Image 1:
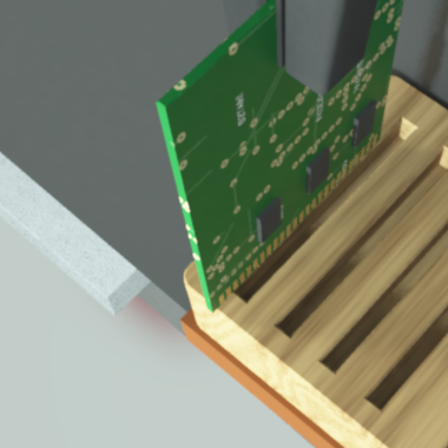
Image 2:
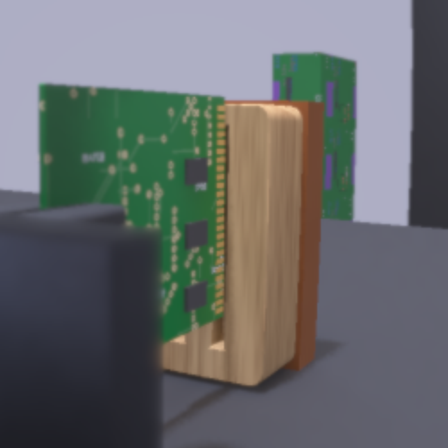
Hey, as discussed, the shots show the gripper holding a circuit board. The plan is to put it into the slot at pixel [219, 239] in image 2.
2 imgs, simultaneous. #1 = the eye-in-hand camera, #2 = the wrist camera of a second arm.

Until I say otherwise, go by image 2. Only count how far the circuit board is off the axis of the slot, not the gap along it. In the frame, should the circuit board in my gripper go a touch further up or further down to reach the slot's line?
down

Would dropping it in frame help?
Yes

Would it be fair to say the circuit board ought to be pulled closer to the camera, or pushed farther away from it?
pushed

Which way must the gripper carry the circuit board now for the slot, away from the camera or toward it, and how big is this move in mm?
Away from the camera, 4.0 mm.
